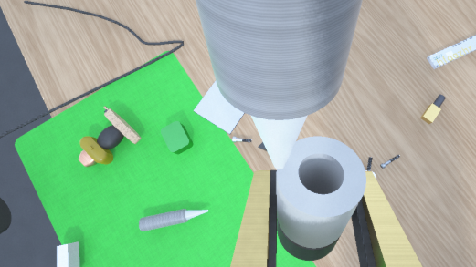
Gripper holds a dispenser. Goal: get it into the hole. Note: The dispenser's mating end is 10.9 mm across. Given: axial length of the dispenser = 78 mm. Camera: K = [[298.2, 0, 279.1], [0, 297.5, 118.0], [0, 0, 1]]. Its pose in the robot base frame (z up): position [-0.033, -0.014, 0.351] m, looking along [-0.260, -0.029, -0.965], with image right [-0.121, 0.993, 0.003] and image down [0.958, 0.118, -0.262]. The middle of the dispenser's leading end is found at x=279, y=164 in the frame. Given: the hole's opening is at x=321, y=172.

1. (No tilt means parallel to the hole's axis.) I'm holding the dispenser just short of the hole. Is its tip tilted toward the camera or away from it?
Away from the camera.
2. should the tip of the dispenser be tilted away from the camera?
no
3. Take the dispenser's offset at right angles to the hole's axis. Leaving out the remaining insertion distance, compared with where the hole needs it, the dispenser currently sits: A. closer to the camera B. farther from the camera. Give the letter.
A
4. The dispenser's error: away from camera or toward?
Toward the camera.
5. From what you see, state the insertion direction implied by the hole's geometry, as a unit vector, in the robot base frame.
[0.38, 0.04, -0.92]
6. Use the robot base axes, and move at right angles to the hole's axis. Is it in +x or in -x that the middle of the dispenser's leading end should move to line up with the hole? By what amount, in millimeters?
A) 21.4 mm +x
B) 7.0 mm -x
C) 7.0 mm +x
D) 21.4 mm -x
B
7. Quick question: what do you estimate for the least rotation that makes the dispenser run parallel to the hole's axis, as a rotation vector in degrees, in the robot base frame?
[0, -2, 0]
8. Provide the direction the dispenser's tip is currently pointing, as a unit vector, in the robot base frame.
[0.35, 0.05, -0.94]
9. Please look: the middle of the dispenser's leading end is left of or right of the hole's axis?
Left
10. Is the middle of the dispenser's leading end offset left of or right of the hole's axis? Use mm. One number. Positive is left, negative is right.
9.2
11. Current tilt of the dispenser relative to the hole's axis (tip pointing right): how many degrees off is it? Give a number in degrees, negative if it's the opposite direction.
0
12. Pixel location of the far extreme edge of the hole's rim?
x=323, y=153
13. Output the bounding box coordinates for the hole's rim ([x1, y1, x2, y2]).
[298, 153, 344, 194]
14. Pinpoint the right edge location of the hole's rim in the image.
x=344, y=176
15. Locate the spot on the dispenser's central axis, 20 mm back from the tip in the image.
x=279, y=99
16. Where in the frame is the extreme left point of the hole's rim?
x=298, y=169
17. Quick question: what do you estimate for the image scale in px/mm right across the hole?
4.1
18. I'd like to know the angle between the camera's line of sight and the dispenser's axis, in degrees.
27 deg
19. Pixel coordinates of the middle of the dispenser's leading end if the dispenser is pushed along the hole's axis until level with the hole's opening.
x=279, y=196
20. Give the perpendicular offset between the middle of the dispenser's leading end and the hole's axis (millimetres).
12.2 mm
